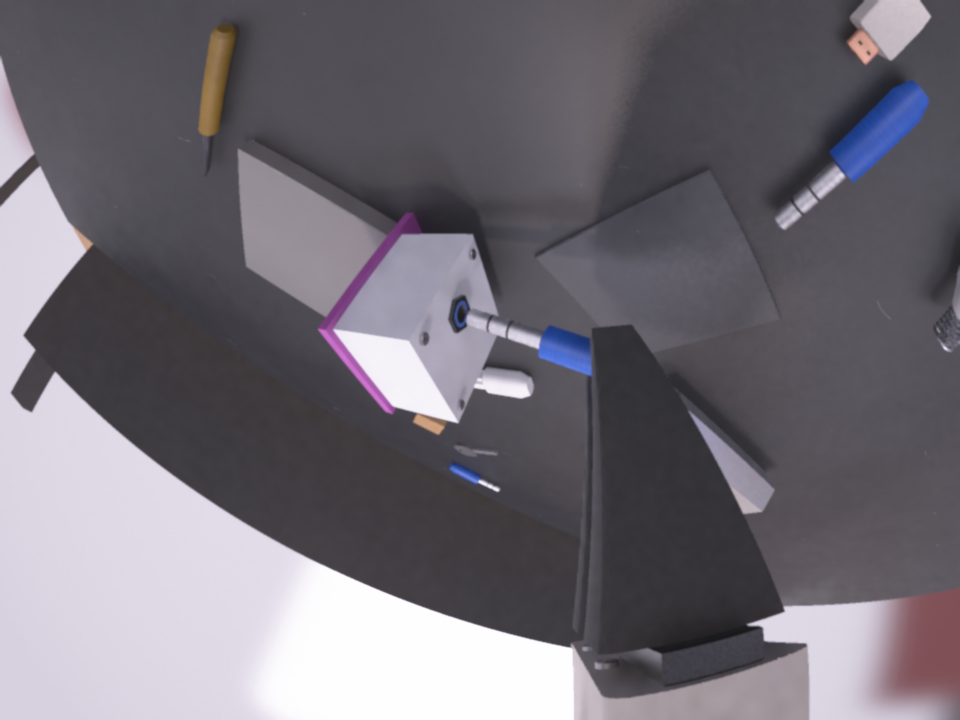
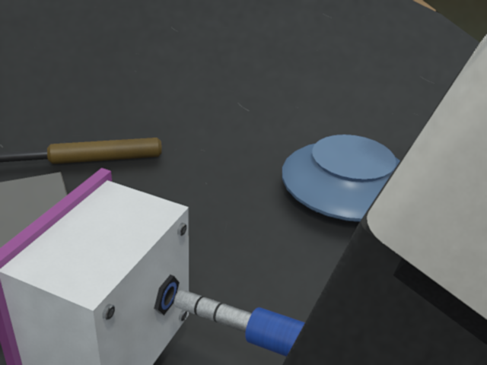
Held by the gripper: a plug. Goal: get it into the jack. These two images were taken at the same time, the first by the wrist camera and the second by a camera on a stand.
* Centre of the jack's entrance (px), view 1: (461, 314)
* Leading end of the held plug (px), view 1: (469, 316)
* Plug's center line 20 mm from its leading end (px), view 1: (518, 332)
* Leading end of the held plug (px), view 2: (177, 297)
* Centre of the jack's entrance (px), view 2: (169, 295)
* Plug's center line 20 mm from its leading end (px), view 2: (227, 315)
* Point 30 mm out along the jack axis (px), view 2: (248, 326)
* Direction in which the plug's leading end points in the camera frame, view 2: [-0.86, -0.19, 0.47]
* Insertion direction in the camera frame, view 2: [-0.91, -0.28, 0.32]
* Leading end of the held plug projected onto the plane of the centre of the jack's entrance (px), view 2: (169, 294)
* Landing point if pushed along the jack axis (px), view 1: (460, 315)
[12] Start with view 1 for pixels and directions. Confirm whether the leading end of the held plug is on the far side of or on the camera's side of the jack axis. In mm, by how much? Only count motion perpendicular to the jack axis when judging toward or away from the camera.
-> 0.4 mm to the camera's side
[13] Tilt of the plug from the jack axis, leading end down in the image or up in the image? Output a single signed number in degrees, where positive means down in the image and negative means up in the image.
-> -10
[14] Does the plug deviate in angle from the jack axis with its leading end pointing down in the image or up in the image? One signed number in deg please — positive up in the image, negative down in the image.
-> +10
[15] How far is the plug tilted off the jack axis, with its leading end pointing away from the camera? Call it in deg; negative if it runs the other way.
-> +2
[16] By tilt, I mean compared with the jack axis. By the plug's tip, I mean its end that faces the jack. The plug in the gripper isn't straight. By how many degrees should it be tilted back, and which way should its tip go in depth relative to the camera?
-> 2°, tip toward the camera
